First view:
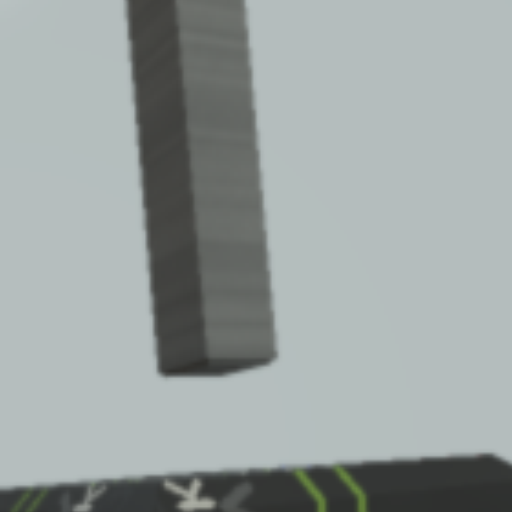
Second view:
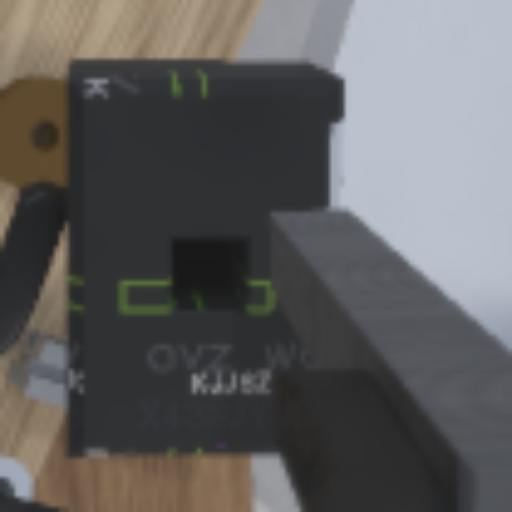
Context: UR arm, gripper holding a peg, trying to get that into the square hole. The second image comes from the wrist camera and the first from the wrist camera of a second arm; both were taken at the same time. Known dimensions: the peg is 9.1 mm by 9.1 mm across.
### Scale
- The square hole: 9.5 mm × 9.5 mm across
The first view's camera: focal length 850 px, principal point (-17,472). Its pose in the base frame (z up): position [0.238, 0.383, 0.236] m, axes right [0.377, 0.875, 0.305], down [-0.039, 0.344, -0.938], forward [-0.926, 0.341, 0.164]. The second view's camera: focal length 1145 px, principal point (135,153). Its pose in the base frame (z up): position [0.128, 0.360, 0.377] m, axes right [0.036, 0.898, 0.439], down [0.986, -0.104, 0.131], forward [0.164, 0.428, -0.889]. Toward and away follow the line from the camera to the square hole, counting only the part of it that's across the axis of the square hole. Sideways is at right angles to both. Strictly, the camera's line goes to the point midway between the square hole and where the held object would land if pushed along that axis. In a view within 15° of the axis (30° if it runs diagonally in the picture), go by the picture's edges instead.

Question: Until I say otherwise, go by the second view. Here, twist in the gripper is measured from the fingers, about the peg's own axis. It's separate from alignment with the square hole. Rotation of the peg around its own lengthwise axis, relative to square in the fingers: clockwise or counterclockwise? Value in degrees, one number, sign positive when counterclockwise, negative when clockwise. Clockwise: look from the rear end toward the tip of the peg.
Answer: 1

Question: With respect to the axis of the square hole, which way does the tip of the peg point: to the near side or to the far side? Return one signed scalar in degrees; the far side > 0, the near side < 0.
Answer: 1

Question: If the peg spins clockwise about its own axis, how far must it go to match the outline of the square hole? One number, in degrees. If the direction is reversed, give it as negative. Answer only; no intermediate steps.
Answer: 3
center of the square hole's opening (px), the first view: (175,476)
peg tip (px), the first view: (216,371)
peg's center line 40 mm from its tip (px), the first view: (184,14)
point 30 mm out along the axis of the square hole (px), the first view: (150,174)
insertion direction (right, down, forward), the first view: [0.08, 1.00, -0.01]
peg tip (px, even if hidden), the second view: (308,248)
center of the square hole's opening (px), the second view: (209,275)
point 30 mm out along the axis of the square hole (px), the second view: (238,355)
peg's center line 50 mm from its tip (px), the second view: (437,404)
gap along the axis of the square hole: 11.0 mm
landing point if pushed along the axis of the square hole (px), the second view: (292,226)
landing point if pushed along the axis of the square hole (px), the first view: (224,471)
